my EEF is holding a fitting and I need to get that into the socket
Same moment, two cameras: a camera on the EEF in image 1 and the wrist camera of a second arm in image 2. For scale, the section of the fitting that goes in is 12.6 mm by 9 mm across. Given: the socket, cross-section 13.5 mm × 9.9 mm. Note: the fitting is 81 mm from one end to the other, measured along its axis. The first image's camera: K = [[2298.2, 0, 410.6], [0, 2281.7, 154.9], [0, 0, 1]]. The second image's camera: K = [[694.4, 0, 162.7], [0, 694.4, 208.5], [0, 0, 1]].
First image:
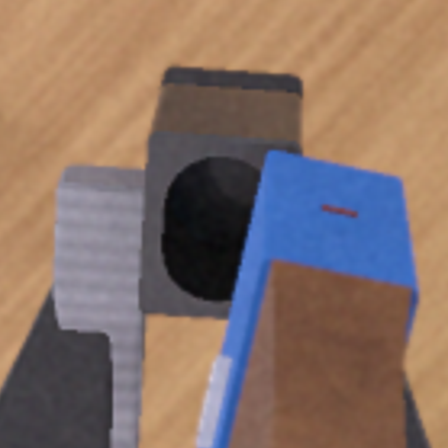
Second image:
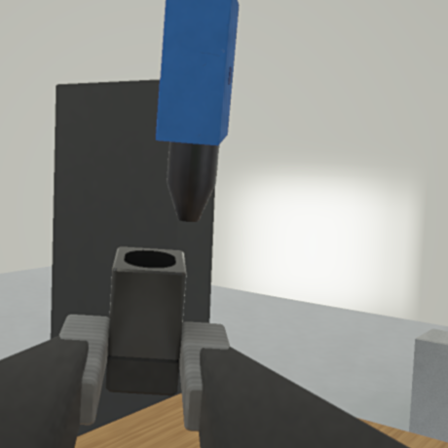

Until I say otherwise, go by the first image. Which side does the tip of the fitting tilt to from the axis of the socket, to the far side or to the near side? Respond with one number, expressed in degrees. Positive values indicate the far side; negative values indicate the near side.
0
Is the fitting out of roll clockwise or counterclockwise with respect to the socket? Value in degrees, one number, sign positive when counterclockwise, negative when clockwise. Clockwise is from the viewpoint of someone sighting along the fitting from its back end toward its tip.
-9
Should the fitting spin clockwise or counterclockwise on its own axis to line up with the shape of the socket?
Counterclockwise
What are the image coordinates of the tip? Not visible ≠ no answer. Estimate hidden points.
(296, 266)
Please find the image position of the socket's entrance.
(219, 229)
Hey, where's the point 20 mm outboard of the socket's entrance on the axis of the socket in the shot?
(209, 309)
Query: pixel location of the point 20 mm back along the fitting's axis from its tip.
(295, 353)
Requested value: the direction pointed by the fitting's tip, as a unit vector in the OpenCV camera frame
[-0.05, -0.28, 0.96]
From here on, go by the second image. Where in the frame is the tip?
(188, 219)
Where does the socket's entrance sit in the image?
(150, 258)
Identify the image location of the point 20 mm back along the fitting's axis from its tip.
(197, 112)
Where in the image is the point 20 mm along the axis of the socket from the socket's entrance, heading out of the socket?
(156, 154)
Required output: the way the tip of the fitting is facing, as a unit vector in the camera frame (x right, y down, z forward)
[-0.07, 0.98, 0.18]
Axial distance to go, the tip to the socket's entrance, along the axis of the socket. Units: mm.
8 mm
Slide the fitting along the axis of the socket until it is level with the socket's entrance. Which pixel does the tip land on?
(185, 261)
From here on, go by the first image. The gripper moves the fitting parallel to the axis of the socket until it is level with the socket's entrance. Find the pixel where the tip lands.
(297, 235)
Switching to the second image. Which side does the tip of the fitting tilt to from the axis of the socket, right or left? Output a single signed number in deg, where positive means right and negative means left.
0
